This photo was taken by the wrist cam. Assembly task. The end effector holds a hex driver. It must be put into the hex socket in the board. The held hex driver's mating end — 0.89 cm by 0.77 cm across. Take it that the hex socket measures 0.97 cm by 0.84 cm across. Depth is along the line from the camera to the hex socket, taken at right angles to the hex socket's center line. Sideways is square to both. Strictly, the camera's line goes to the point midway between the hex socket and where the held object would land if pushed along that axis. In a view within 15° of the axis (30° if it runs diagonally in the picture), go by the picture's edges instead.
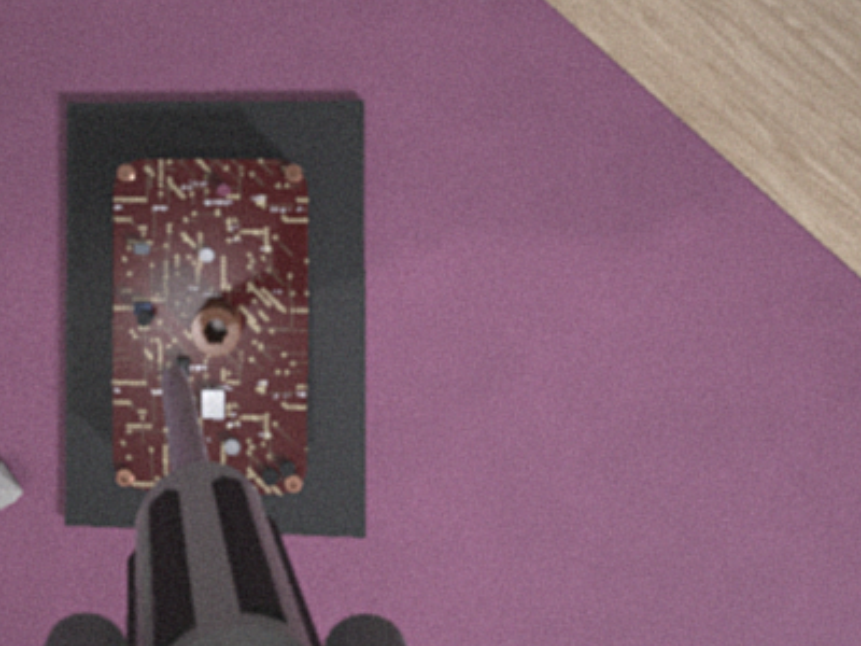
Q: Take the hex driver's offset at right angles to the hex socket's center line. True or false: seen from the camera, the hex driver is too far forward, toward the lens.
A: False
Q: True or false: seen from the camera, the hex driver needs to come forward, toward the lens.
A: True
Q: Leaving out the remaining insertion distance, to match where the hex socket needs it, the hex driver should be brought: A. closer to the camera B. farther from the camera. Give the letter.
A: A
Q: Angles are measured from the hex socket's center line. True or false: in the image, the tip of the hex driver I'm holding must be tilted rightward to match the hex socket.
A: True
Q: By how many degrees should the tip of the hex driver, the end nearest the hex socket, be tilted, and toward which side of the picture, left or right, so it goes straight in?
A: 14° to the right
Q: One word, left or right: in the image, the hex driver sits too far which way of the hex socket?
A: left
